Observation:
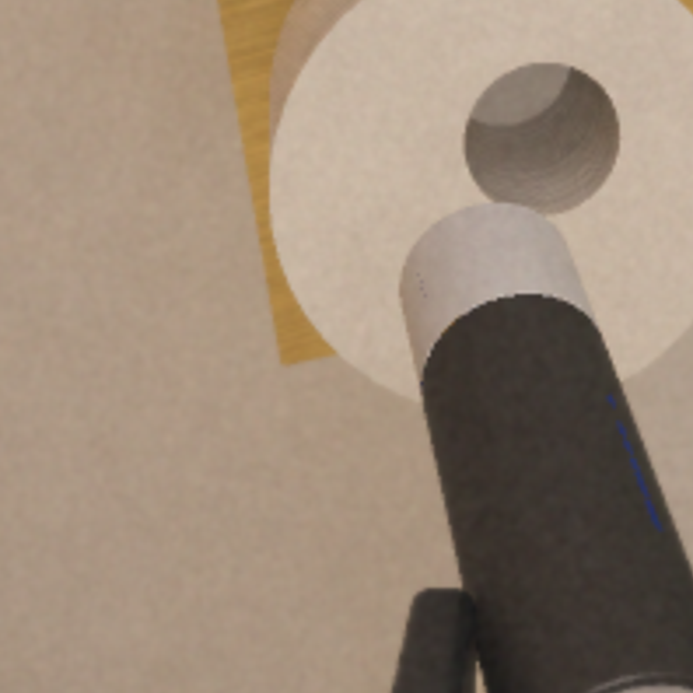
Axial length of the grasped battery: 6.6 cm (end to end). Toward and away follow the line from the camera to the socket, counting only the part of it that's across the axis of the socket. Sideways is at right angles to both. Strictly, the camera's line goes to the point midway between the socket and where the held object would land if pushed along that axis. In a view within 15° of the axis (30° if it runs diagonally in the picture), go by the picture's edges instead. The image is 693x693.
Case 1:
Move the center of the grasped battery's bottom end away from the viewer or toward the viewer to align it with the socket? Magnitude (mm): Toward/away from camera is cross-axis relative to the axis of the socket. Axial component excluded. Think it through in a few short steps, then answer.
Tip at (486, 278), socket at (542, 139)
Gap along the axis ≈ 29.6 mm
Pushed straight in, it lands at (458, 185)
Its miss has a component of 10.2 px away from the viewer
Scale that way ≈ 7.97 px/mm
Offset = 10.2 / 7.97 = 1.3 mm
Final answer: 1.3 mm toward

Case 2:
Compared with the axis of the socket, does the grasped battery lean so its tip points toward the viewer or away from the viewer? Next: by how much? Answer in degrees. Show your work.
If it were straight, the grasped battery would be seen about 22° from end-on
It's seen about 34° from end-on
Its rear end leans 34 - 22 = 12° away from the viewer, so its tip points toward the viewer
Final answer: 12° toward

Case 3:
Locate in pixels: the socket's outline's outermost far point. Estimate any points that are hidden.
(569, 210)

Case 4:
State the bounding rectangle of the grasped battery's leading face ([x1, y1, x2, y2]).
[398, 201, 571, 353]

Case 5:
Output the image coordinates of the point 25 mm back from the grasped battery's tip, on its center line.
(531, 429)

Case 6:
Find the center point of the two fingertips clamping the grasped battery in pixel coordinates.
(605, 640)

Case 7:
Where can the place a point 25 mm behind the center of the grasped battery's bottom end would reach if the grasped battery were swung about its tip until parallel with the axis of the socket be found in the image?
(517, 380)

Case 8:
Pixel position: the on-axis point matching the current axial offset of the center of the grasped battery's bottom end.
(582, 224)
